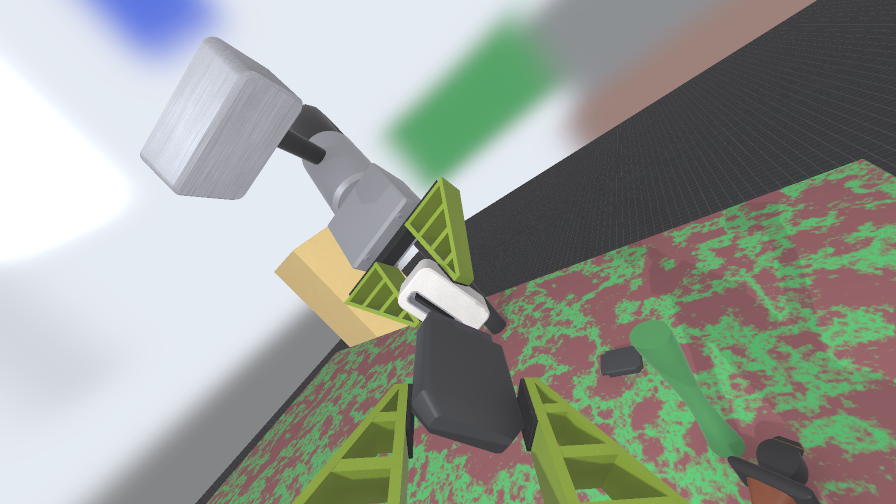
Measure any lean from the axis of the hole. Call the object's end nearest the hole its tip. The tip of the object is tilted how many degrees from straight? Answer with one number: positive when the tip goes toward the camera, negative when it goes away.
+8°
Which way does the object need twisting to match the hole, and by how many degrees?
Clockwise, 10°
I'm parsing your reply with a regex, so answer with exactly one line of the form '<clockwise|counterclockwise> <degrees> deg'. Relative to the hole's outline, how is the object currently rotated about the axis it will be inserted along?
counterclockwise 10 deg
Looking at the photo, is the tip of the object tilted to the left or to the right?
To the right.
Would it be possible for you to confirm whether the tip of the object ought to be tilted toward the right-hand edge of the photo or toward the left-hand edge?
It ought to be tilted toward the left-hand edge.
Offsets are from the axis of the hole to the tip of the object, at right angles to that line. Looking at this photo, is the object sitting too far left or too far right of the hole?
It's sitting too far right.
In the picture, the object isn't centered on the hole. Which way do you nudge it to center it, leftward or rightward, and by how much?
Leftward, 10.7 mm
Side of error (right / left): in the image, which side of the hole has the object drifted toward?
Right
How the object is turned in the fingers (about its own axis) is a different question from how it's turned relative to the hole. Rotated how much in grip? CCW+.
-28°
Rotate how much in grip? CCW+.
+28°
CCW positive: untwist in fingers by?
+28°
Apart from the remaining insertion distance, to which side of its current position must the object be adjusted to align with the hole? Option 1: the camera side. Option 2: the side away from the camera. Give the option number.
2
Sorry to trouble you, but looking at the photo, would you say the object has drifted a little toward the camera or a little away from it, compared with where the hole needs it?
toward
